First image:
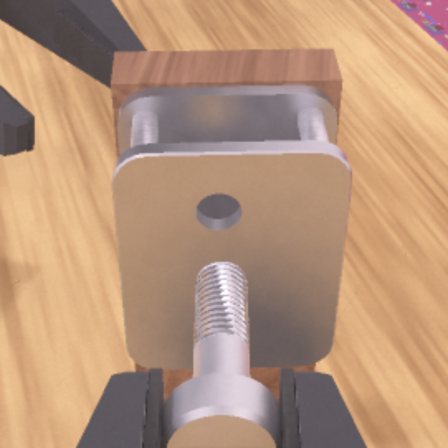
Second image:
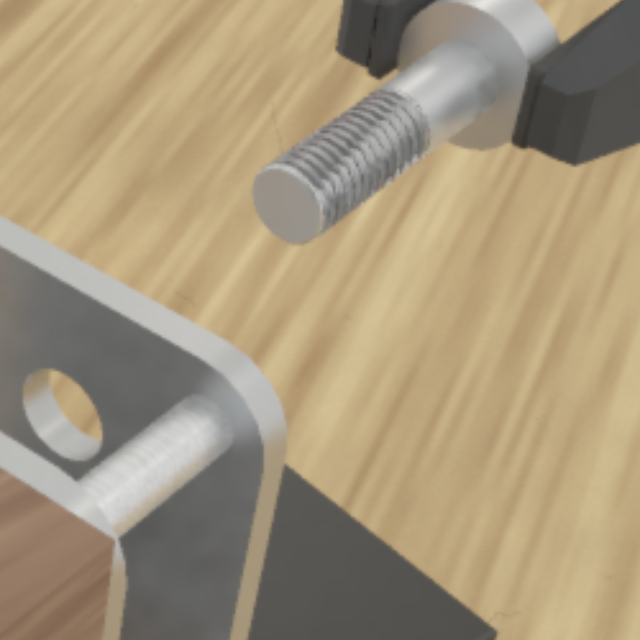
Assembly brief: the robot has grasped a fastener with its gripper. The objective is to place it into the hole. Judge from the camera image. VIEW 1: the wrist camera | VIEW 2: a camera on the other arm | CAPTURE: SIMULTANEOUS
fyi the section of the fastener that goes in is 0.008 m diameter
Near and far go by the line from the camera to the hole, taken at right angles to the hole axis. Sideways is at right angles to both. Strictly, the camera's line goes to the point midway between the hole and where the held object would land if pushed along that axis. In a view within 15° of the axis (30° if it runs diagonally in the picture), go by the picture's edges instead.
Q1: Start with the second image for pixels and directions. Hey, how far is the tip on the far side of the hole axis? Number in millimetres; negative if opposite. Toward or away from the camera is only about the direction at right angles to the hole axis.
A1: -6
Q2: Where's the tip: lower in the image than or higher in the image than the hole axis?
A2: higher
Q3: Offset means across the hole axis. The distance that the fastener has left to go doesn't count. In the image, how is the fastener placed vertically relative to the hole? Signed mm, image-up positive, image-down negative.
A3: +3 mm
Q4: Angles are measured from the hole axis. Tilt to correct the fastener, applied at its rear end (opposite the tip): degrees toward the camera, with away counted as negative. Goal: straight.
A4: -4°
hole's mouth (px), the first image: (218,212)
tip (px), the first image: (221,280)
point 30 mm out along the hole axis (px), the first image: (225,328)
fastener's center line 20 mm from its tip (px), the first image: (221,370)
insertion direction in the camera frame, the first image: [-0.04, -0.62, 0.78]
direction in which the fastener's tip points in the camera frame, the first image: [0.00, -0.57, 0.82]
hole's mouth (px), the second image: (88,395)
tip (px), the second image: (285,206)
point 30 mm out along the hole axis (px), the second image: (294,245)
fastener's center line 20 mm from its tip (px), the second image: (414,113)
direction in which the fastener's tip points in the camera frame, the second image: [-0.67, 0.52, -0.53]
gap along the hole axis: 26 mm
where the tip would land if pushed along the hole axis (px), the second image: (99,336)
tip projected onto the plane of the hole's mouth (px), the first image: (216,183)
